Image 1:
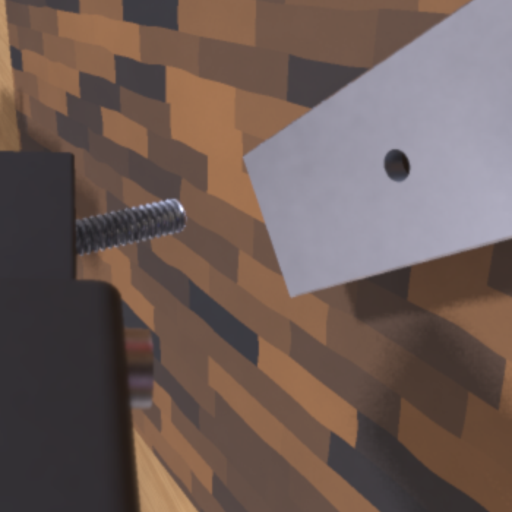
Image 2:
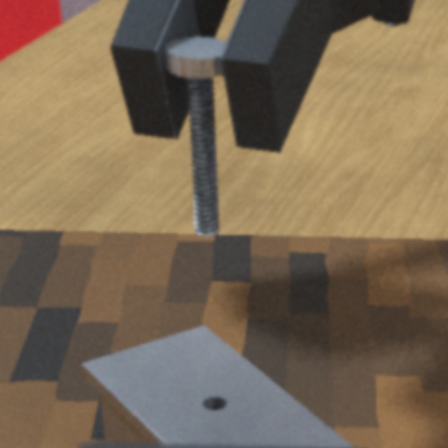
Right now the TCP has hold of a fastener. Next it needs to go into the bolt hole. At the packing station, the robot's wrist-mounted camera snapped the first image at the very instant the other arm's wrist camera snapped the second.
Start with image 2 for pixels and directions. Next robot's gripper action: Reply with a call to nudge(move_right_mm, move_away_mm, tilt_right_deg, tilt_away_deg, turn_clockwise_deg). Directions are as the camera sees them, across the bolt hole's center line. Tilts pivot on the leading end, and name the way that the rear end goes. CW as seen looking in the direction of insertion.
nudge(0.0, 0.0, 0, 0, 0)
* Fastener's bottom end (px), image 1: (178, 215)
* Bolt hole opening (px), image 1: (396, 165)
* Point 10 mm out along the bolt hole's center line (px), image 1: (346, 176)
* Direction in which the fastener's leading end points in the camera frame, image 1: [0.92, -0.20, 0.33]
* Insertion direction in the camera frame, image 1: [0.92, -0.20, 0.33]
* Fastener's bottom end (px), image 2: (207, 231)
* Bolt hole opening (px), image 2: (215, 403)
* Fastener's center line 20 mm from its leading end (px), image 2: (202, 130)
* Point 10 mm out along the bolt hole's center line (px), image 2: (213, 363)
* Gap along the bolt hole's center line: 39.8 mm
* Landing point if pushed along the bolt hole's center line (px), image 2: (215, 403)
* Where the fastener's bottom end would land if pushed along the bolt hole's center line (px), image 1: (396, 165)
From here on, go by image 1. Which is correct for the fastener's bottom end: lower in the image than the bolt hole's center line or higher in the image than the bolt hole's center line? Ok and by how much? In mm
0.0 mm
